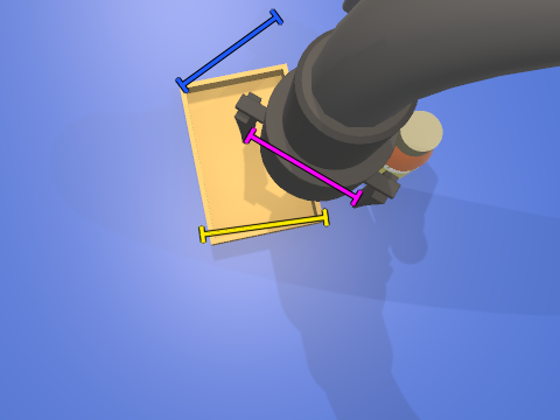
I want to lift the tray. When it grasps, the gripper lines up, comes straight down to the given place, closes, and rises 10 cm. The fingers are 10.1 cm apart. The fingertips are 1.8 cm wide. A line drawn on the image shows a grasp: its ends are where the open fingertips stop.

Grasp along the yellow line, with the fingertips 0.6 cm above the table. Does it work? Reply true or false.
true
